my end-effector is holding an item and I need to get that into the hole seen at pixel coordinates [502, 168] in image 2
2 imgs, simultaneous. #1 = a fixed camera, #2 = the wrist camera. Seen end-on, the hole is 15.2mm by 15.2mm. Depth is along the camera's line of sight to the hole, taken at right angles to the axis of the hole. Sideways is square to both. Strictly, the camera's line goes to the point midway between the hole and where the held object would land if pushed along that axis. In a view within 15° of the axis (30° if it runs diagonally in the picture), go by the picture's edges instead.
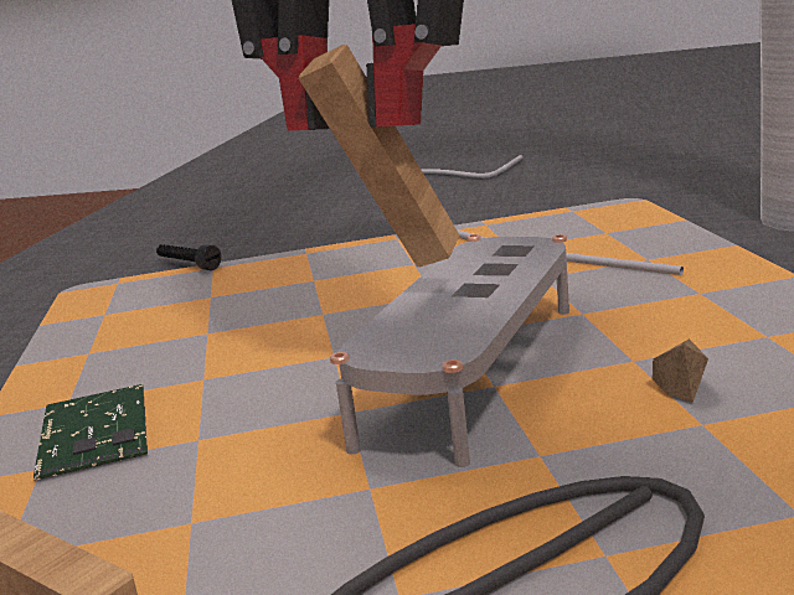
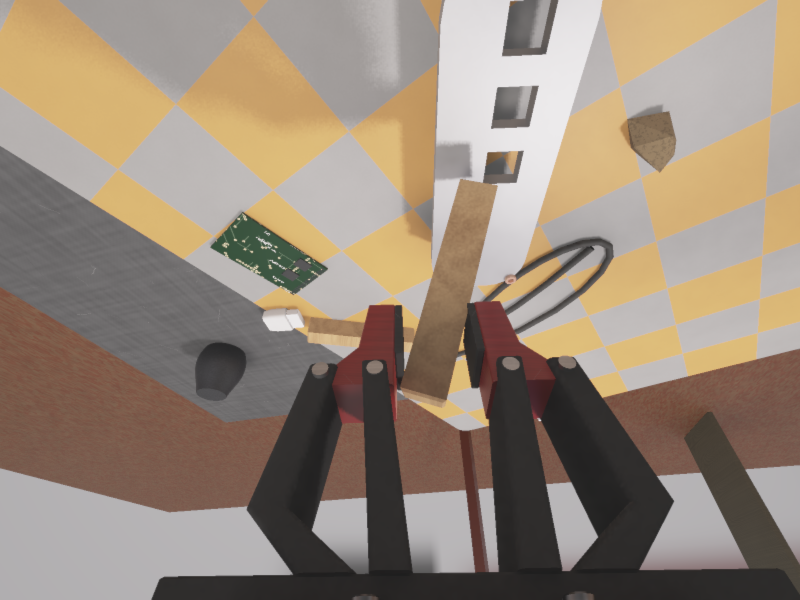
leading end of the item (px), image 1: (439, 252)
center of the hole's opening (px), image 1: (475, 290)
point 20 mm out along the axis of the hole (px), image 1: (471, 240)
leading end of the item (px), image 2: (477, 192)
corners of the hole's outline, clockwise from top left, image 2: (487, 152), (524, 150), (516, 182), (482, 184)
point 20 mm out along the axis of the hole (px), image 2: (511, 195)
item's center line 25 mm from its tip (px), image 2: (463, 244)
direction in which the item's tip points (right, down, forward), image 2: [0.28, -0.89, 0.35]
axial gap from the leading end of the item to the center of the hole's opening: 15.5 mm
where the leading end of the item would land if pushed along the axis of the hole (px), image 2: (472, 172)
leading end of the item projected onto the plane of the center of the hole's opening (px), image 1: (443, 290)

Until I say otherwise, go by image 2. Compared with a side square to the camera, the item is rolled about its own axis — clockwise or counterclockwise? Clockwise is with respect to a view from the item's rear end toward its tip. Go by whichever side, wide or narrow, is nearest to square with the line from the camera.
counterclockwise

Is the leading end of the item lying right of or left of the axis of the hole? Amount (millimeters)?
12.5 mm left

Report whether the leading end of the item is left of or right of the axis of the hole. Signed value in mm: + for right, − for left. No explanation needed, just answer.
-12.5

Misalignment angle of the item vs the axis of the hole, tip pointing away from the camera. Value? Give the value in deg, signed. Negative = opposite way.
-9.7

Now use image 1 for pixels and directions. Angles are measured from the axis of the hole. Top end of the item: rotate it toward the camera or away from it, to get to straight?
Away

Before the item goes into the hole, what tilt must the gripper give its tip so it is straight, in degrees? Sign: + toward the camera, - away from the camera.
+9.8°
